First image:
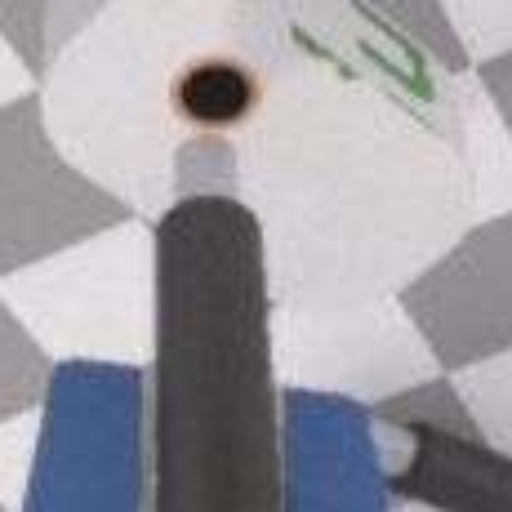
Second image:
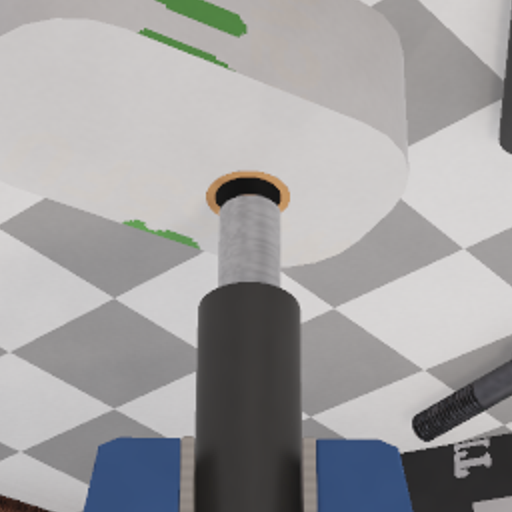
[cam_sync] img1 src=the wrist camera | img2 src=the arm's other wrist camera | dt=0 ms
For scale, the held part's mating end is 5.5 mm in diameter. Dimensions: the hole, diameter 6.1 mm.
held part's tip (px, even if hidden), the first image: [205, 153]
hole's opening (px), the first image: [214, 94]
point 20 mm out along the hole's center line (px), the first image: [222, 248]
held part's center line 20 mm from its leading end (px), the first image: [211, 314]
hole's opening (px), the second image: [248, 197]
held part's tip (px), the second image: [250, 207]
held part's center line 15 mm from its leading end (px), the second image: [249, 350]
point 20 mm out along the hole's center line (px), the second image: [246, 384]
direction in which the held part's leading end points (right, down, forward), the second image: [0.01, -0.89, 0.45]
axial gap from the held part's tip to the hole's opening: 3.8 mm
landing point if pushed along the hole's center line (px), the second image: [250, 173]
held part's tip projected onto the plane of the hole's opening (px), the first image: [204, 126]
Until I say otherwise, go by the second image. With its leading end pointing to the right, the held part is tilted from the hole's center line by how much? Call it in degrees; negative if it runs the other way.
0
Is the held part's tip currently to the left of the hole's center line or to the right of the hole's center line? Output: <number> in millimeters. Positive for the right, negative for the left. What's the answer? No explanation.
0.2
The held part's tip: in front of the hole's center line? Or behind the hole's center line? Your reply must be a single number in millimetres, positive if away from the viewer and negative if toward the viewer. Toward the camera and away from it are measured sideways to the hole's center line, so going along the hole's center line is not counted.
-3.5
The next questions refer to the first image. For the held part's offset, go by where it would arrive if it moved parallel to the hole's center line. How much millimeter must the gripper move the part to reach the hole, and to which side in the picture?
1.0 mm to the right
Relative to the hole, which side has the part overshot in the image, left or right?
Left
